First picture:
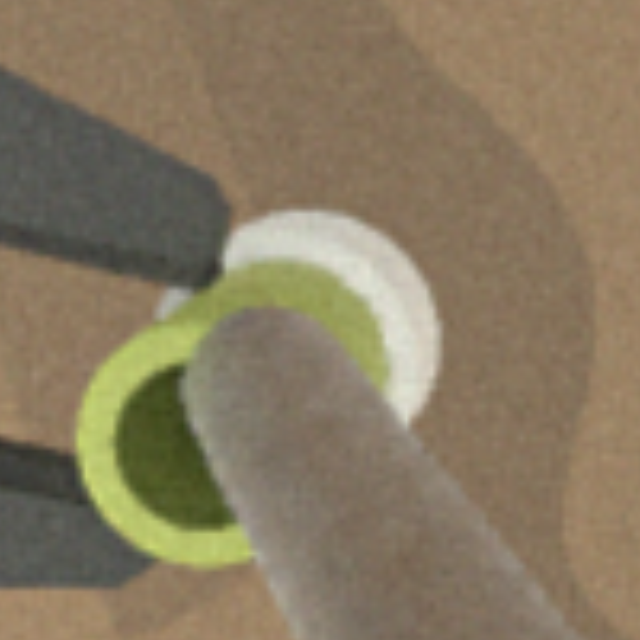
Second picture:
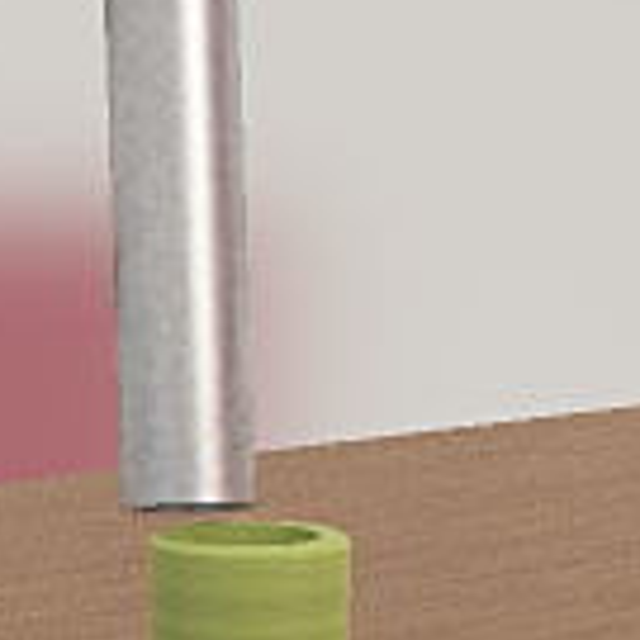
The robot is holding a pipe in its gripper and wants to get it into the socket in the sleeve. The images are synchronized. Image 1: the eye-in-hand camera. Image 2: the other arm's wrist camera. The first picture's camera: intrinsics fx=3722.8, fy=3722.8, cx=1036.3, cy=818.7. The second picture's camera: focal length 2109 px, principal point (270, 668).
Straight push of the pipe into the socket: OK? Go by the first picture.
Not yet. Swing the pipe's back end 14° left, pivoting on its tip. Move the pipe 4 mm left and 3 mm down in the image. Then push it straight in.
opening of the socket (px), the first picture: (200, 446)
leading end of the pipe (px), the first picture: (269, 389)
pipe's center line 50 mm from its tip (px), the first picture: (404, 601)
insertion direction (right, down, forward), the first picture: [-0.05, -0.26, 0.97]
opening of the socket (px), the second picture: (250, 534)
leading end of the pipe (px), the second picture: (189, 508)
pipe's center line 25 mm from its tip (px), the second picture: (174, 97)
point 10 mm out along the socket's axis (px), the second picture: (252, 364)
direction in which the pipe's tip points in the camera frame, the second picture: [0.04, 1.00, -0.01]
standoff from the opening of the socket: 1 mm
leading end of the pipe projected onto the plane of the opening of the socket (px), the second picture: (189, 526)
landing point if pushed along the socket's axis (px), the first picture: (272, 386)
